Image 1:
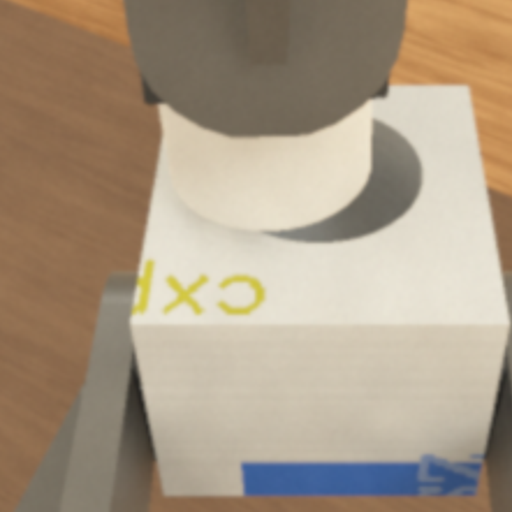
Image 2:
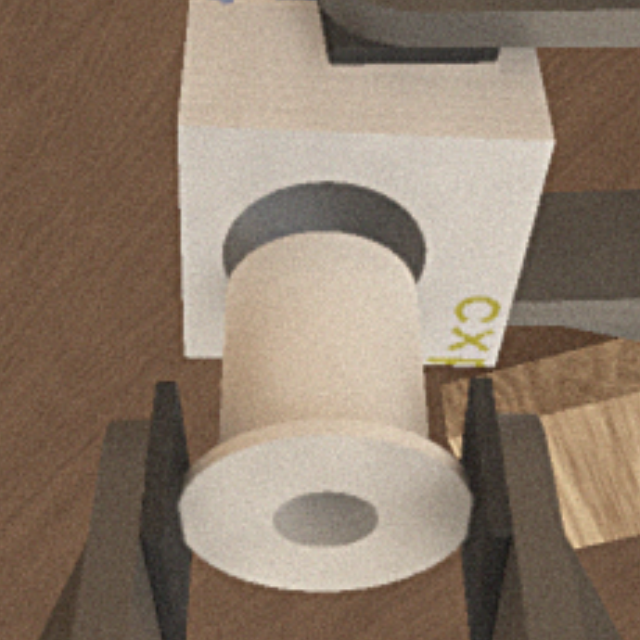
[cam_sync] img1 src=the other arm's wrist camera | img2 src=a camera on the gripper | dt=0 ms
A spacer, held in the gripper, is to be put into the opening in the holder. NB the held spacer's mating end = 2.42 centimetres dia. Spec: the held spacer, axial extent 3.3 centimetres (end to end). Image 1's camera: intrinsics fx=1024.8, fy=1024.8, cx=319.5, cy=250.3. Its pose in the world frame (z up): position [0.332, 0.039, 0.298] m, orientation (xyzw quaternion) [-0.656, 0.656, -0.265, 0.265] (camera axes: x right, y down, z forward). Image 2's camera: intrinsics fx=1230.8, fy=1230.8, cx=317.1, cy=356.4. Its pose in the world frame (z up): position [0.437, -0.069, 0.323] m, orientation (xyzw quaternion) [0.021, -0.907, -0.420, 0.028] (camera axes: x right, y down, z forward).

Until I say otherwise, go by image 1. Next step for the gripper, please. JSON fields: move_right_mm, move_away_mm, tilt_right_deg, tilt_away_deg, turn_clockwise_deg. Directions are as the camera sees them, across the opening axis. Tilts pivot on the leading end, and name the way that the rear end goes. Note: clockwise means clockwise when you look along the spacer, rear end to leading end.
{"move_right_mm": 5.8, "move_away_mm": -0.2, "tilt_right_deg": 1, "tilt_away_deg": 0, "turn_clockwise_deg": 0}
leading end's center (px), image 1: (270, 161)
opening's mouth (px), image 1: (319, 170)
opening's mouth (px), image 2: (324, 258)
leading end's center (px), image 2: (321, 298)
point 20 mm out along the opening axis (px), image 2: (327, 383)
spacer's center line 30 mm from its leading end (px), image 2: (325, 500)
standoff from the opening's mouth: 1.4 mm
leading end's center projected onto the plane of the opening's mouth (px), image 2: (320, 290)
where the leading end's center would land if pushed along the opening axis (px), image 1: (271, 170)
